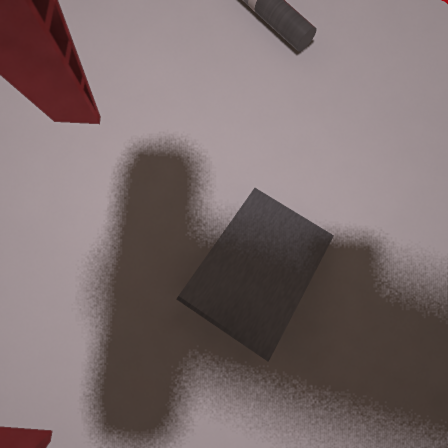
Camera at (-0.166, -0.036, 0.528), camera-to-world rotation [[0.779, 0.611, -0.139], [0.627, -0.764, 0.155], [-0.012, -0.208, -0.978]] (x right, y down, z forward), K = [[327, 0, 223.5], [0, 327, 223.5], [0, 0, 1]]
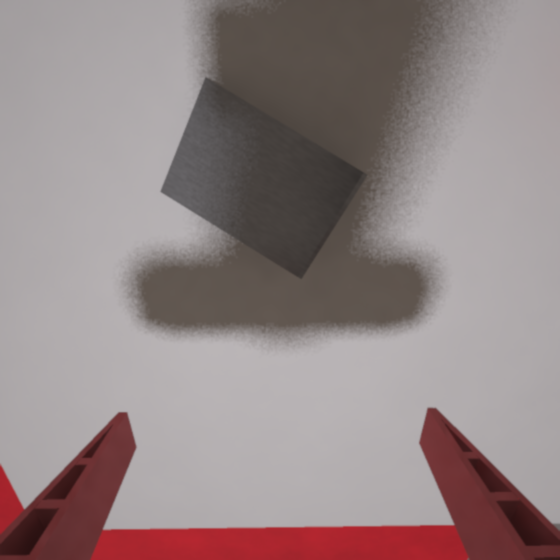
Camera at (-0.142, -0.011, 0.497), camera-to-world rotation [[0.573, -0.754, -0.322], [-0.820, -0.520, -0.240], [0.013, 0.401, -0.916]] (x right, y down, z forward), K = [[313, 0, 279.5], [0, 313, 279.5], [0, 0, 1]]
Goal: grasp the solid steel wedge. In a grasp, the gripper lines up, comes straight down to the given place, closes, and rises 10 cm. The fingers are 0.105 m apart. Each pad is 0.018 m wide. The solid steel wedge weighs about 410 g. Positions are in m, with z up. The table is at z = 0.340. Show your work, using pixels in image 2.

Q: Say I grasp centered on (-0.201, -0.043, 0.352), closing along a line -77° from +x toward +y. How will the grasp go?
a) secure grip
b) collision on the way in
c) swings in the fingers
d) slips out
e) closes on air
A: Open fingertips: (160, 248) and (354, 318)
Their height above the table: 0.012 m
Way in: clear.
Between the pads: nothing. They close 0.005 m to the side of it.
Answer: e
